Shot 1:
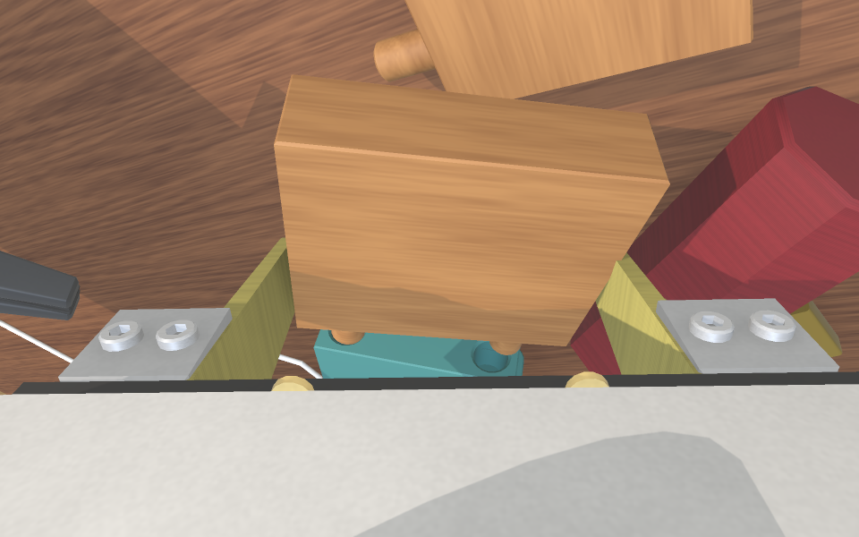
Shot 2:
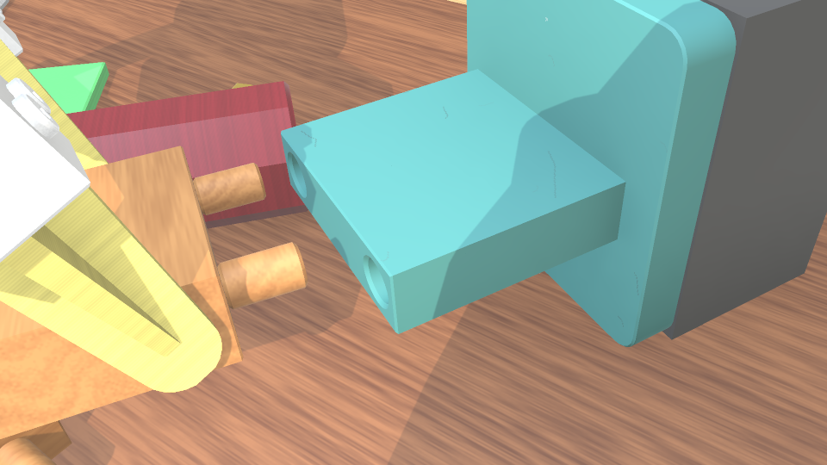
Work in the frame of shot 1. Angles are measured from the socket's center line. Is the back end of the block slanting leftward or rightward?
It slants rightward.
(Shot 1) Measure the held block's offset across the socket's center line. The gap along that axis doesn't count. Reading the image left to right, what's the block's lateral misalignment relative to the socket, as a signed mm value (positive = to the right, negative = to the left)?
+2.4 mm
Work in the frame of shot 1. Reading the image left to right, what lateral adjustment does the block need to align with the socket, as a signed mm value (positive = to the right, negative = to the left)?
-2.4 mm
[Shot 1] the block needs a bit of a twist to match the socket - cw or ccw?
cw
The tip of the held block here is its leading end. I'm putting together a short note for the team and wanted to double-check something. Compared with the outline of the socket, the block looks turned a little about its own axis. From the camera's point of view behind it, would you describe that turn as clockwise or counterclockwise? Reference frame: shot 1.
Counterclockwise
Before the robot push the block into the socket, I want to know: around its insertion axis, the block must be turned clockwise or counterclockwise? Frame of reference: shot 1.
Clockwise
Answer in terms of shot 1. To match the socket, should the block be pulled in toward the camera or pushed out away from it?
Pushed out
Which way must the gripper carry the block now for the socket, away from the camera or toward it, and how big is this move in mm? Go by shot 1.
Away from the camera, 4.1 mm.
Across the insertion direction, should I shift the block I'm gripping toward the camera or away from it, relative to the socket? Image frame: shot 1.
I should shift it away from the camera.
